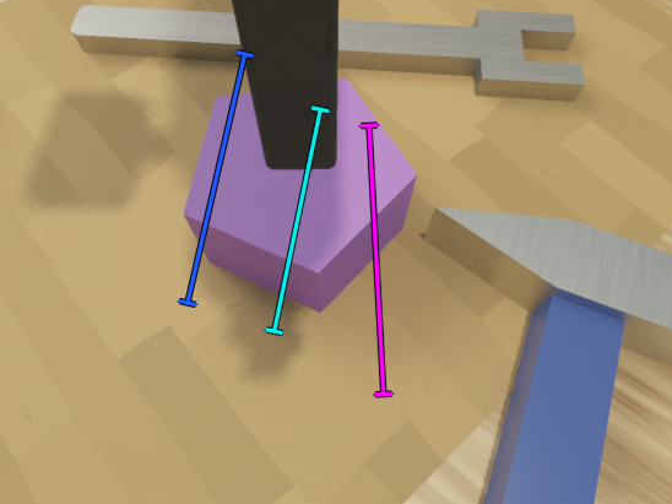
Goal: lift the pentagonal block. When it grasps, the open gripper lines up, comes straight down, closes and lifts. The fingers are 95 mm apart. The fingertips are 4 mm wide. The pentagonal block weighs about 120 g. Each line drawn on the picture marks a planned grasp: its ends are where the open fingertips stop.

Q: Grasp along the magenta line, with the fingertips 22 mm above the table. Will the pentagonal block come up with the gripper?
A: No
